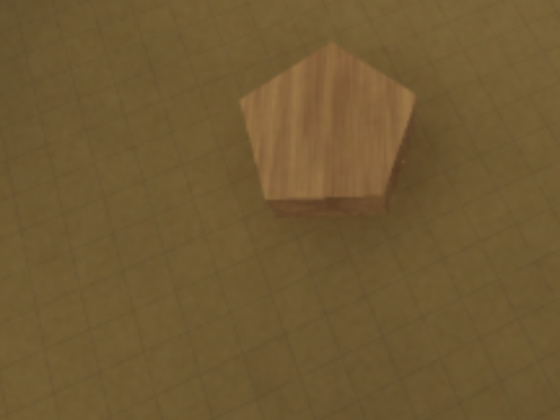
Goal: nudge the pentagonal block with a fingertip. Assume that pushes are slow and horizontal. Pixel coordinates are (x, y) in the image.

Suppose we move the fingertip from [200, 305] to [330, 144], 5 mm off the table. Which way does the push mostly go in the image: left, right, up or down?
up

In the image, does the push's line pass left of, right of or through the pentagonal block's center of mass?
Through it

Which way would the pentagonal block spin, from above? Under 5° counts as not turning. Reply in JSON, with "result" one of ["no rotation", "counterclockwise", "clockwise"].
{"result": "no rotation"}
